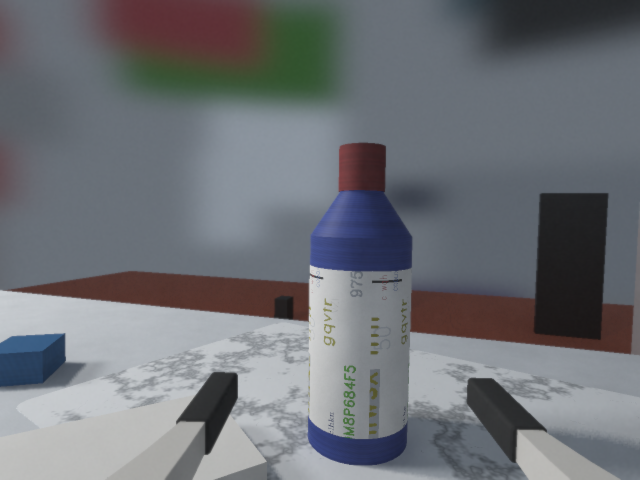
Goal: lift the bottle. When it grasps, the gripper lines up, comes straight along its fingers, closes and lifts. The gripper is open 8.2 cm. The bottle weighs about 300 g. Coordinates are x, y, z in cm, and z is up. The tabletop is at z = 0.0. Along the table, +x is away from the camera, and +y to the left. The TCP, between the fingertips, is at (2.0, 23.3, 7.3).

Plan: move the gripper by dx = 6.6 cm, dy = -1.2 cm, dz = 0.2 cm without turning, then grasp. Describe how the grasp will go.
The fingers miss it, and close on air.
